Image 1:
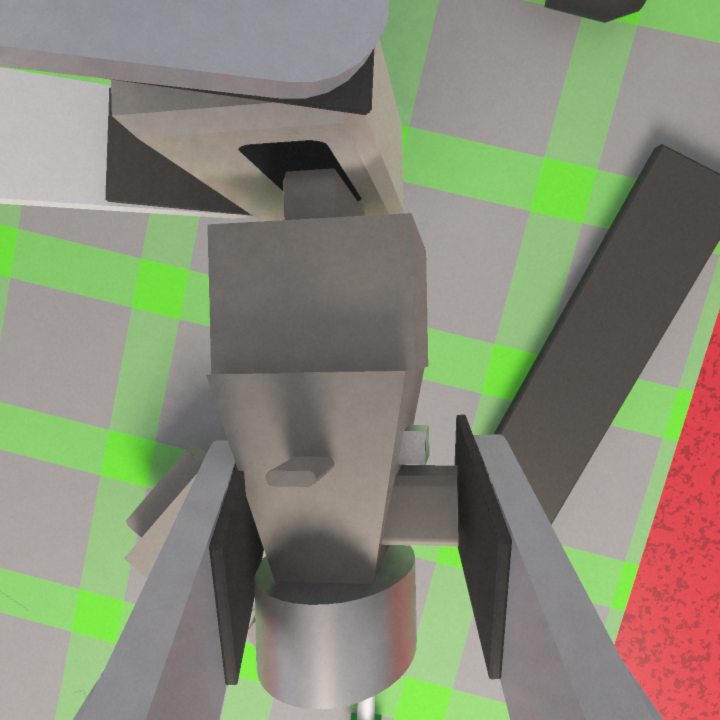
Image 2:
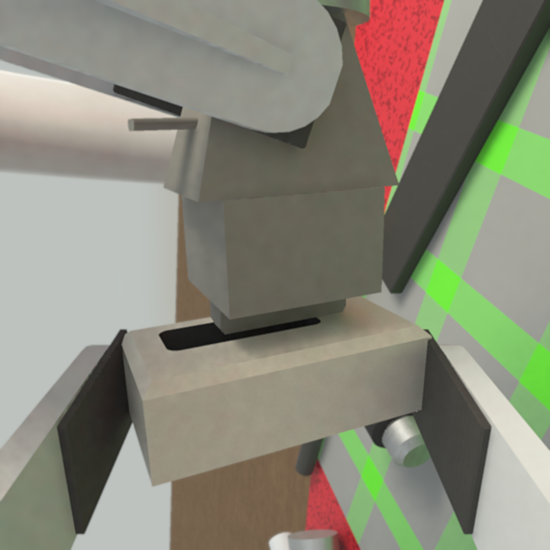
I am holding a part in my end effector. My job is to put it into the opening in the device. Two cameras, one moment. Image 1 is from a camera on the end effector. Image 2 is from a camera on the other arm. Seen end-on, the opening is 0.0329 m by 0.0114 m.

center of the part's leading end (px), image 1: (329,193)
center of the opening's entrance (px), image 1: (308,177)
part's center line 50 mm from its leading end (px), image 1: (336,507)
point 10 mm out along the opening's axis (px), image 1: (310,246)
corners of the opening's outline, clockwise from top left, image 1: (232,145), (324,138), (363,201), (297,205)
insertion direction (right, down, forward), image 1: [-0.02, -1.00, -0.02]
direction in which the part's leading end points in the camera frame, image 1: [-0.02, -1.00, -0.01]
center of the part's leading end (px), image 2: (280,317)
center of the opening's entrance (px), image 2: (241,327)
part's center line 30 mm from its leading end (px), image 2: (276,176)
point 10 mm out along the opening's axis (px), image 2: (239,281)
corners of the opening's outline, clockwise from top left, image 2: (156,331), (300,306), (324,322), (168,352)
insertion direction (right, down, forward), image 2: [0.03, 0.96, 0.29]
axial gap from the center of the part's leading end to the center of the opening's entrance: 0.2 mm
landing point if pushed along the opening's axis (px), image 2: (280,318)
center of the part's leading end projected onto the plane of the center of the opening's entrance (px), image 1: (329,192)

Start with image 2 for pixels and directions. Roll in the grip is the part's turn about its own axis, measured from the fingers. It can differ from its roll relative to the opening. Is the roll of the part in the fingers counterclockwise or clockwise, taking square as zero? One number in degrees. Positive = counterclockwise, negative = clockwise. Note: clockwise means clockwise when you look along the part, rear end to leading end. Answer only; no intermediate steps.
9.4

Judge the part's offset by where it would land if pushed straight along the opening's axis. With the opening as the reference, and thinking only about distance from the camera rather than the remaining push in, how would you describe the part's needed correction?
Closer to the camera

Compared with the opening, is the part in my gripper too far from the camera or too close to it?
It's too far from the camera.

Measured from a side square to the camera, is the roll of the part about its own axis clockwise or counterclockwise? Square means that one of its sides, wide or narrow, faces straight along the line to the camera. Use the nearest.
counterclockwise

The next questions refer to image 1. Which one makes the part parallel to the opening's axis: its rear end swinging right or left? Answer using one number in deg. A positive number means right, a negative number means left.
0.0
